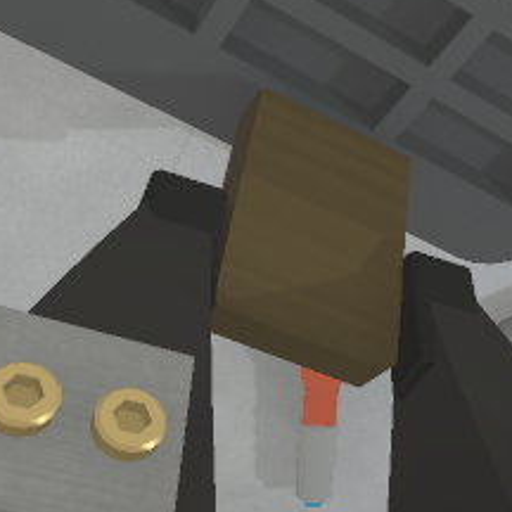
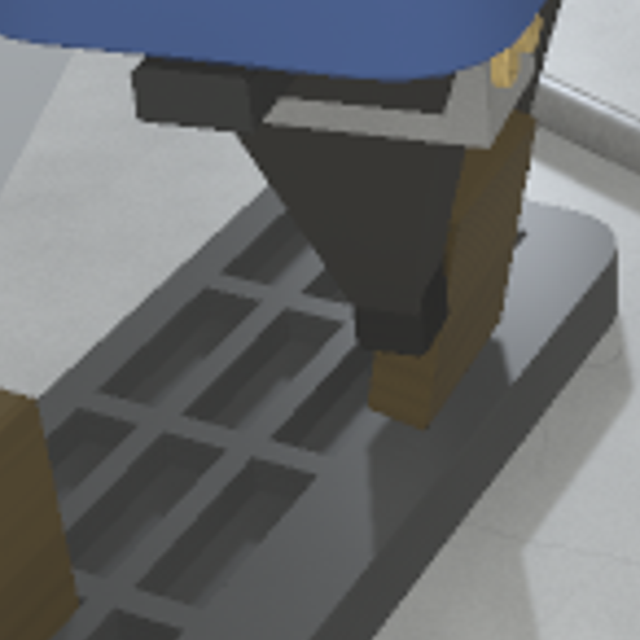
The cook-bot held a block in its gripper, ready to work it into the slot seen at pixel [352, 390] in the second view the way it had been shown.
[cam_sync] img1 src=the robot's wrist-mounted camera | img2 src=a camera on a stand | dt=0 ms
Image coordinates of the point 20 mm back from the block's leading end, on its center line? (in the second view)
[453, 257]
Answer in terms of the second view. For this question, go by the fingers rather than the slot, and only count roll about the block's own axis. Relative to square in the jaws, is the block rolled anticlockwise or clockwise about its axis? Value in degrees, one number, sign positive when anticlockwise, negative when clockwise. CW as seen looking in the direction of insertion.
-6
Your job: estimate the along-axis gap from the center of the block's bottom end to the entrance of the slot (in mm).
1 mm
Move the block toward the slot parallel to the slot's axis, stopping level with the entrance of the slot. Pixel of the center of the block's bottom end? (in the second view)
[436, 375]
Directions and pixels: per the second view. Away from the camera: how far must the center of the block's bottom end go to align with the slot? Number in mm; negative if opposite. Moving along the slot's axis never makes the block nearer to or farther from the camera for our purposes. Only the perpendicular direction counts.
-2
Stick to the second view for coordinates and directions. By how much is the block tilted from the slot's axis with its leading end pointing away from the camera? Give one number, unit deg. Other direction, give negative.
7
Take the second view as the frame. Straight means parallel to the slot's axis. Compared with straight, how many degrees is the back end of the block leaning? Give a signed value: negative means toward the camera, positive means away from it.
-7°
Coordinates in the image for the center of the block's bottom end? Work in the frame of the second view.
[435, 368]
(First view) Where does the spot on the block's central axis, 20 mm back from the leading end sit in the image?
[309, 238]
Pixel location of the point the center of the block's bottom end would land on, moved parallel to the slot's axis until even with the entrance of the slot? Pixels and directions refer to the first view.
[325, 130]
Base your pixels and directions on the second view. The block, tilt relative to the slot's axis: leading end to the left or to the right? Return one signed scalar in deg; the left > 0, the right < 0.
10
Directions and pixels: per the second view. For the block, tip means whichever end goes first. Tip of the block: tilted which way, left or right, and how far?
10° to the left
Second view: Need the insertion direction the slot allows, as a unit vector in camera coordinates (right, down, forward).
[0.03, 0.84, 0.54]
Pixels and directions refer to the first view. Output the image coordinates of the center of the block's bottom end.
[326, 135]
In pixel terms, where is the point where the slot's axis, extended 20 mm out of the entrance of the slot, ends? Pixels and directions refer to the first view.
[318, 151]
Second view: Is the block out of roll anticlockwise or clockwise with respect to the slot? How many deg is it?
Anticlockwise, 4 deg
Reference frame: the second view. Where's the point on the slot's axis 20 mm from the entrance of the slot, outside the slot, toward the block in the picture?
[339, 269]
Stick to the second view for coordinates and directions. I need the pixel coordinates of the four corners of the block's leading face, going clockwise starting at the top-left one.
[448, 310], [492, 326], [421, 430], [375, 411]
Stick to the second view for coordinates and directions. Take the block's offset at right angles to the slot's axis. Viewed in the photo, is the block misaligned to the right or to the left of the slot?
Right
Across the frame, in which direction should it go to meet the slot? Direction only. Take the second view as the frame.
left
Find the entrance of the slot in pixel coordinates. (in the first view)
[317, 67]
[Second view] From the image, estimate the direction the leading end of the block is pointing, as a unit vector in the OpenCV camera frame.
[-0.16, 0.77, 0.62]
